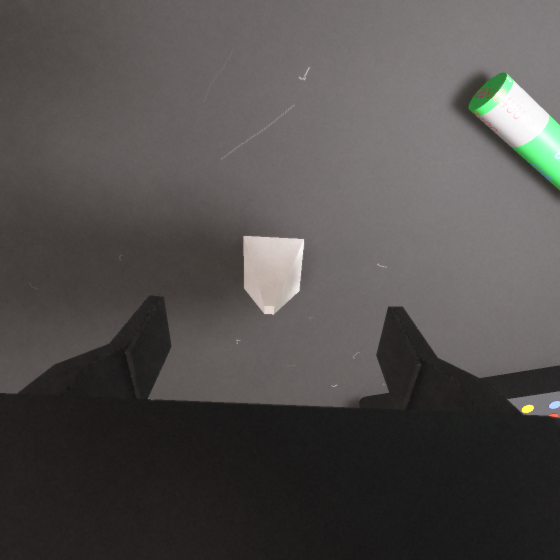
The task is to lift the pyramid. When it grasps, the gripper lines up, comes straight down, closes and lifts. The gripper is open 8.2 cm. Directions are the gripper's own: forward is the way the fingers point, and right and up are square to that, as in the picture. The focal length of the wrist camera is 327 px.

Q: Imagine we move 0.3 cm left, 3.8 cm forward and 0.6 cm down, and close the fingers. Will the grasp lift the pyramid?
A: Yes.

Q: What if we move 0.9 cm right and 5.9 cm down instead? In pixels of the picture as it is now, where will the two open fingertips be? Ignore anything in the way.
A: (203, 424) and (376, 431)

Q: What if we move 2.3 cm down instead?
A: (175, 366) and (371, 375)

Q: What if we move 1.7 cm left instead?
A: (123, 320) and (337, 329)
